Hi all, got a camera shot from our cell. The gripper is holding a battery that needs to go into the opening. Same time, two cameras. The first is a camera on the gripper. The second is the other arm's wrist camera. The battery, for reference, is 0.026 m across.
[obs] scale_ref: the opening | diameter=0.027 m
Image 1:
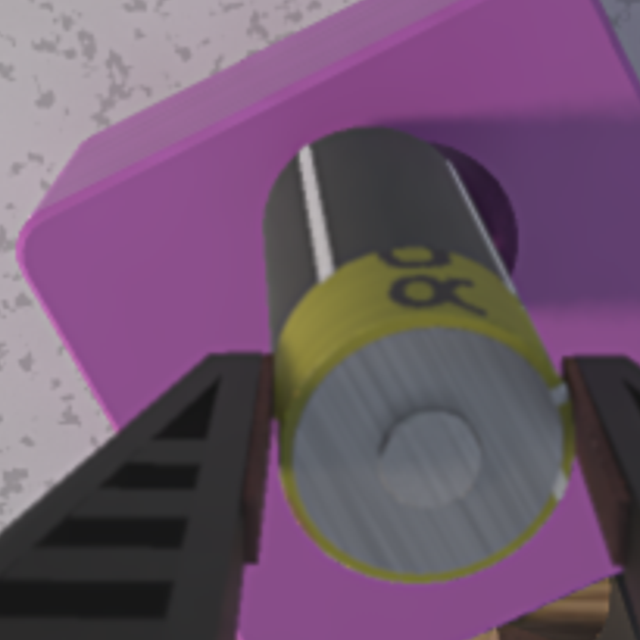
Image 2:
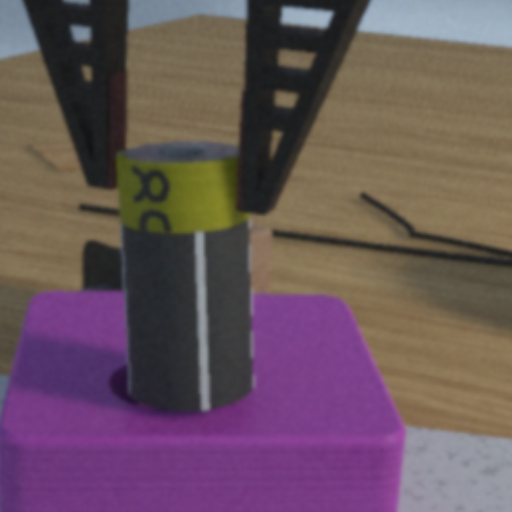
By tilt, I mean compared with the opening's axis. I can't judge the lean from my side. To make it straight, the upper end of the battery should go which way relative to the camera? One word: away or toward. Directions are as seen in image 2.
toward

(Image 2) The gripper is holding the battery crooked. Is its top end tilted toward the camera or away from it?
away

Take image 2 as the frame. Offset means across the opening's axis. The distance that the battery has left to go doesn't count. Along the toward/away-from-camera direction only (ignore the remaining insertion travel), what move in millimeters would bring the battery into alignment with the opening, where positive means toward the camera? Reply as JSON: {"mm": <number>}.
{"mm": -5.1}

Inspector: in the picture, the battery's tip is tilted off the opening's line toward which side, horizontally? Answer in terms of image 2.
Right

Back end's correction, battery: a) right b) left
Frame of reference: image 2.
a

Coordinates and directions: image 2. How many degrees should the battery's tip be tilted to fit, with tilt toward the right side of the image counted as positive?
-4°

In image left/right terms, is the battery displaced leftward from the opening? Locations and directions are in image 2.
No
